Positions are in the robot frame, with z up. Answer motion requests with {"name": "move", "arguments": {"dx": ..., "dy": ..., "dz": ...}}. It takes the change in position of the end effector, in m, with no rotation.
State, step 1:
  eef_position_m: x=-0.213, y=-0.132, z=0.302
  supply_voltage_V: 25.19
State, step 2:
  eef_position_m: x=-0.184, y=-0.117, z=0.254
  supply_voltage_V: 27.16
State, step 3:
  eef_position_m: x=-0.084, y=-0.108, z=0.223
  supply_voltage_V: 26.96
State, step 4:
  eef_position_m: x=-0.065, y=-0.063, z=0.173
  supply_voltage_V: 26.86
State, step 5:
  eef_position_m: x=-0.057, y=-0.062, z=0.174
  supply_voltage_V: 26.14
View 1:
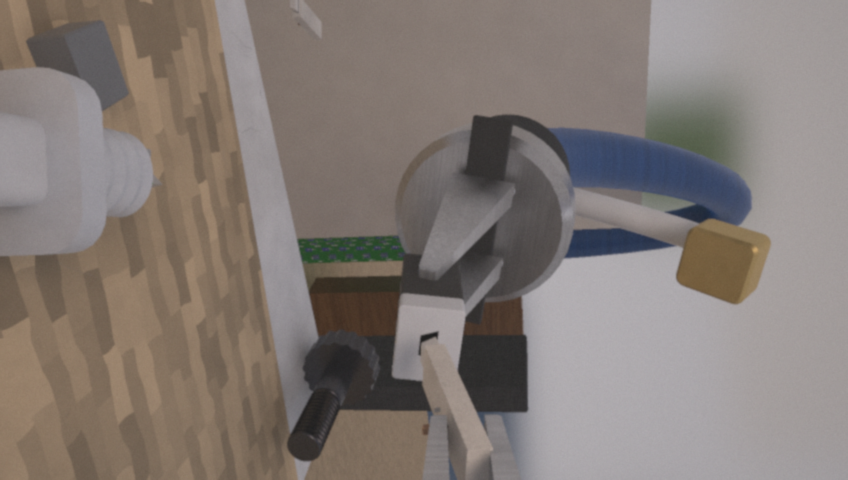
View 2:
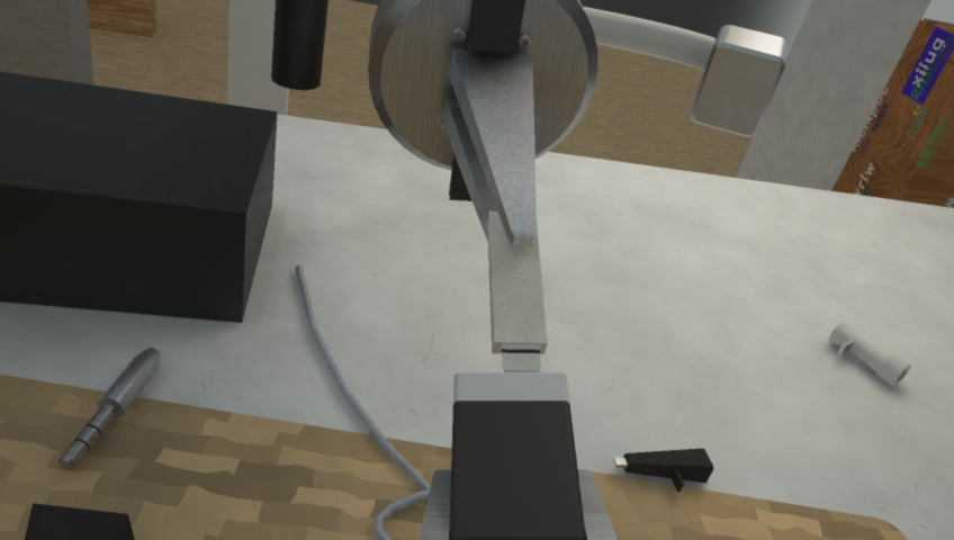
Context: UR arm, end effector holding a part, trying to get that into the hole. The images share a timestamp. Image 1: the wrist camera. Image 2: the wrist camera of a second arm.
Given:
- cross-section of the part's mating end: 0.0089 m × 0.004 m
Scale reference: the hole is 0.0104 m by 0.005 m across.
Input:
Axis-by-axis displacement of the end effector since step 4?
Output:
x=0.008, y=0.001, z=0.001
